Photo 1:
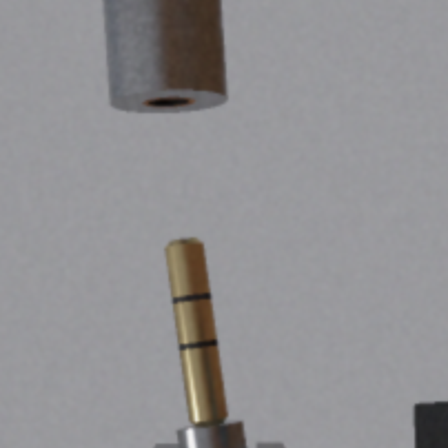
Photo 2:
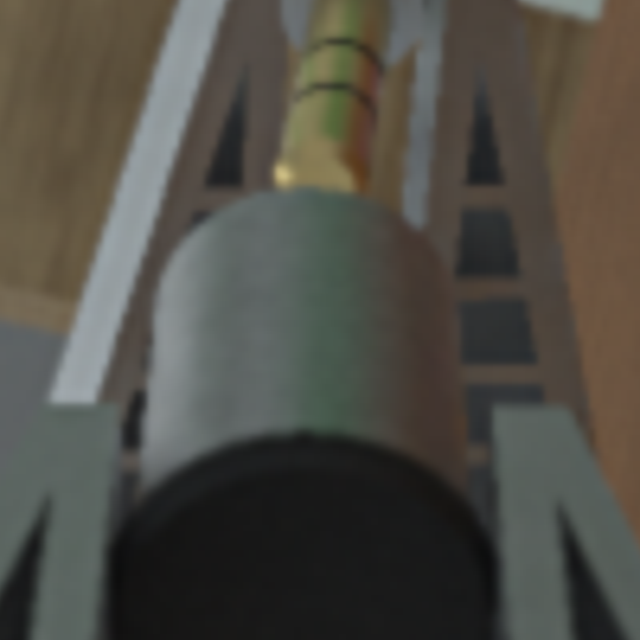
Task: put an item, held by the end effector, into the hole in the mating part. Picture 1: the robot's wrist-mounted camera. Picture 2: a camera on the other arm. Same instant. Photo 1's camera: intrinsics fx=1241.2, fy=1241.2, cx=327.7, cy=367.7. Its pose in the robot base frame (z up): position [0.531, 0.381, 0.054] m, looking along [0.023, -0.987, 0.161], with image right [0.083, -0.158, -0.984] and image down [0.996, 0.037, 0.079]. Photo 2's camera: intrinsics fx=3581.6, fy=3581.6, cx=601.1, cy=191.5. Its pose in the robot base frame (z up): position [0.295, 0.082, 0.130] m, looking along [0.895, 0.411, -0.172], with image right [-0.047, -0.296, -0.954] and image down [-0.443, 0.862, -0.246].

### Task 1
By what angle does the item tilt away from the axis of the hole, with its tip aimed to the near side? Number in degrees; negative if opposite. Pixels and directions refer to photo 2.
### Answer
0

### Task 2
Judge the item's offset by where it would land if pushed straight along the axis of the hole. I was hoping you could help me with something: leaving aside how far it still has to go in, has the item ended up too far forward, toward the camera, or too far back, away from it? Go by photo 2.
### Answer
back

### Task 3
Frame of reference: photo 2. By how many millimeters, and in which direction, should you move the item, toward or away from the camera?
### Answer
1.6 mm toward the camera

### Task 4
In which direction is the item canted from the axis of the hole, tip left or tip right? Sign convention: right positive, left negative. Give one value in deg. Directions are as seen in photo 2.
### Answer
-4

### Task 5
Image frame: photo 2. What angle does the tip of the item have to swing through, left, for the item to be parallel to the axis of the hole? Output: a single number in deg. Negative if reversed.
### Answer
-4

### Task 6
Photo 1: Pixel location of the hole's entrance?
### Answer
[169, 102]

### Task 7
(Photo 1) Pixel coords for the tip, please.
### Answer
[183, 239]

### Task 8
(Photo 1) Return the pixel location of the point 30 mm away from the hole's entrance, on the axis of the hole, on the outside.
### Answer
[181, 288]

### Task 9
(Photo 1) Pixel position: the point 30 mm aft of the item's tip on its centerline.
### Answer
[209, 425]

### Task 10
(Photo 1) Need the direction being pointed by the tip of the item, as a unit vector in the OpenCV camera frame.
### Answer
[-0.14, -0.99, -0.03]

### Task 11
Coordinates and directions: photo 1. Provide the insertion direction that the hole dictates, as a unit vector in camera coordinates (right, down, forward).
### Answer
[-0.06, -1.00, -0.03]

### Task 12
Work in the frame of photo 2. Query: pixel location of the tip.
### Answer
[321, 185]

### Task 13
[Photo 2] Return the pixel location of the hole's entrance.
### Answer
[307, 322]

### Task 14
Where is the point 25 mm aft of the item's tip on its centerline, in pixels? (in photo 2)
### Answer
[347, 36]

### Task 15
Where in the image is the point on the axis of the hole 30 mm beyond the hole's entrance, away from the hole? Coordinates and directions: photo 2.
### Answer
[310, 115]

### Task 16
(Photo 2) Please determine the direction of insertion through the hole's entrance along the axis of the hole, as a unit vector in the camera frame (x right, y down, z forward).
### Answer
[0.07, 0.45, -0.89]

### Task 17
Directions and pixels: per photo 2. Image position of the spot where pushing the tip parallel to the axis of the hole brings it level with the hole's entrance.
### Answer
[320, 344]

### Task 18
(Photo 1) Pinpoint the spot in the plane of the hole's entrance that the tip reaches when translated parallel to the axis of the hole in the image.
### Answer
[174, 100]
